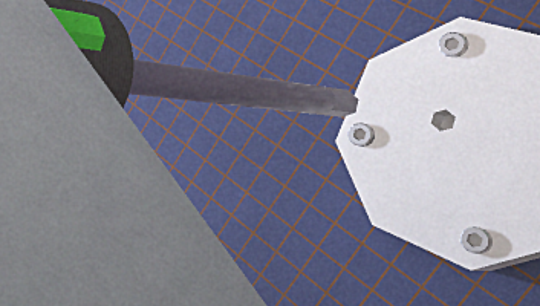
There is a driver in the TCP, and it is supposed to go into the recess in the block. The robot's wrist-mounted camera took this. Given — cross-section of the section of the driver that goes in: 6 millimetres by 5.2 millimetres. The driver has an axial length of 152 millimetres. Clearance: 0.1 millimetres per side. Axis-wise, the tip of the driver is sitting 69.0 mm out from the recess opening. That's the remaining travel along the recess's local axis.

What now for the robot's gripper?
Swing the driver's tail end 5° up in the image and 3° toward the camera, pivoting on its tip. Move the driver 3 mm up in the image and 6 mm away from the camera. Then push it straight in.

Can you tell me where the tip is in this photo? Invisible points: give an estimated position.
[346, 103]

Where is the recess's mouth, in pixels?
[443, 120]

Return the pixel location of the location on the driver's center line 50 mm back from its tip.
[200, 85]

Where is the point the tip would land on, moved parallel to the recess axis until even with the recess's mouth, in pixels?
[464, 139]
